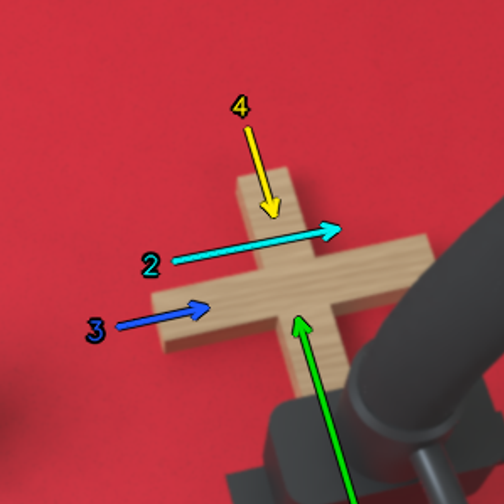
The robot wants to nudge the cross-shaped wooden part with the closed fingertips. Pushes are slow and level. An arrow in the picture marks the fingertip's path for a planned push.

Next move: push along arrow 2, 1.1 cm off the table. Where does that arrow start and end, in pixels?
From [174, 261] to [337, 228]

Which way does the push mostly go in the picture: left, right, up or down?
right

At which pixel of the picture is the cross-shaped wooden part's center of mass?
[295, 293]

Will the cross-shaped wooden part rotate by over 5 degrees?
Yes
